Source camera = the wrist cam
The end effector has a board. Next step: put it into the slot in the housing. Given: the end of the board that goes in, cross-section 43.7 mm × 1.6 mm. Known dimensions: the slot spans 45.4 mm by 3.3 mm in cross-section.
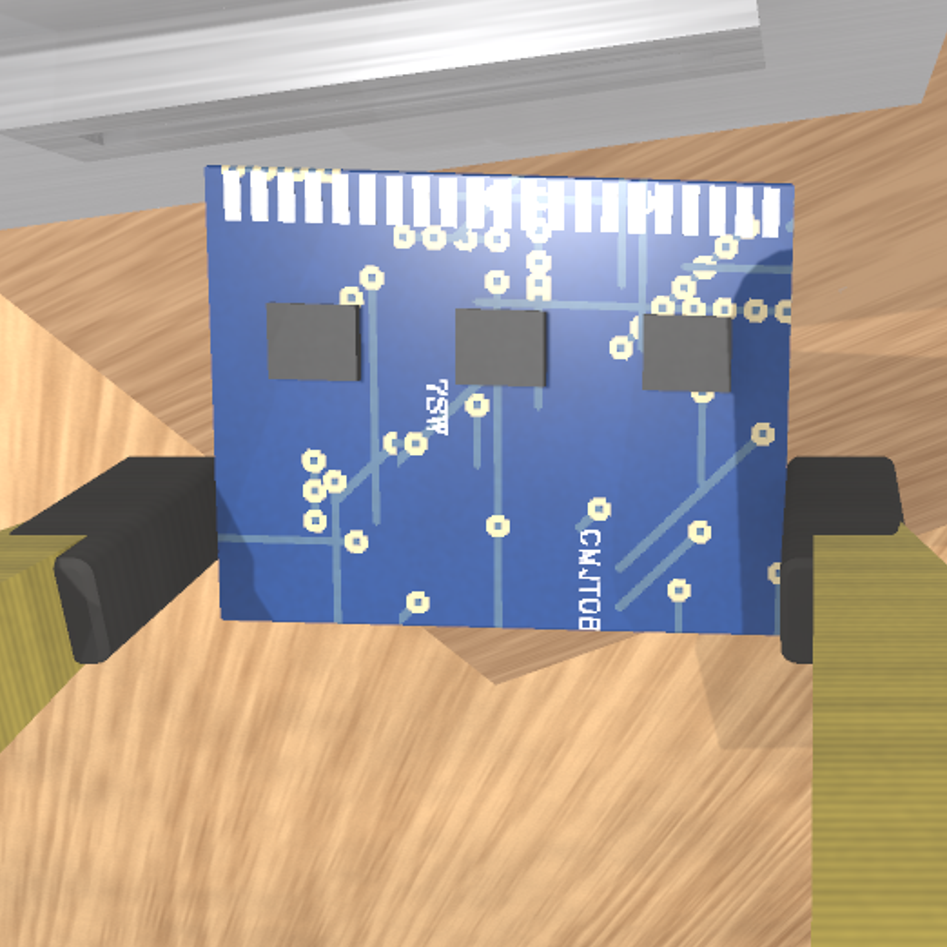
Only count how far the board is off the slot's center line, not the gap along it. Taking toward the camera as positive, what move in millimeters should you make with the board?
1.4 mm
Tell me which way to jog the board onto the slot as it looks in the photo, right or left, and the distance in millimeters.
Left, 6.3 millimeters
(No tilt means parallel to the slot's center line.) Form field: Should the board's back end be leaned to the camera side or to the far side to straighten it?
The back end should be leaned 8° to the camera side.
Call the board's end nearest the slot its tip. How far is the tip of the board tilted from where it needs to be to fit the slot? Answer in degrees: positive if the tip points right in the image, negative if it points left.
+8°
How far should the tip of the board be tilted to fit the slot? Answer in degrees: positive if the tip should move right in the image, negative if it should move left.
-8°
